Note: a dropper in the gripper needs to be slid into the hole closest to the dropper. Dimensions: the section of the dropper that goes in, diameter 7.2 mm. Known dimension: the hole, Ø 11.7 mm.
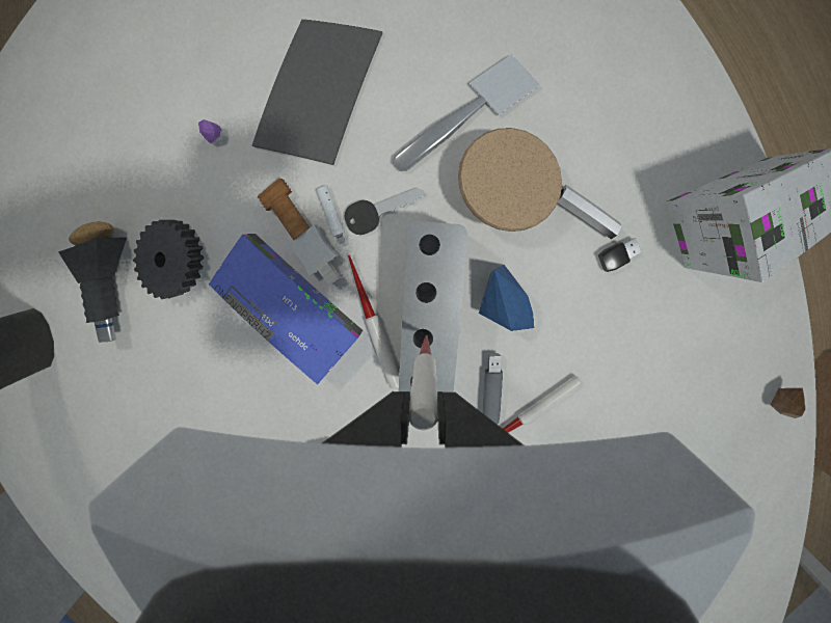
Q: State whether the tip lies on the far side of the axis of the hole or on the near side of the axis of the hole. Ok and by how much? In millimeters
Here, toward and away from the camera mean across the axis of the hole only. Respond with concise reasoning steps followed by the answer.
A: Tip at (426, 336), hole at (423, 338)
Gap along the axis ≈ 7.1 mm
Pushed straight in, it lands at (426, 333)
Its miss has a component of 5.4 px to the near side
Scale that way ≈ 1.71 px/mm
Offset = 5.4 / 1.71 = 3.2 mm
=> Near side, 3.2 mm
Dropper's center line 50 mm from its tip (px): (425, 367)
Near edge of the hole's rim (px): (423, 328)
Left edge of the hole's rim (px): (412, 338)
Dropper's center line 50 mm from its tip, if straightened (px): (426, 367)
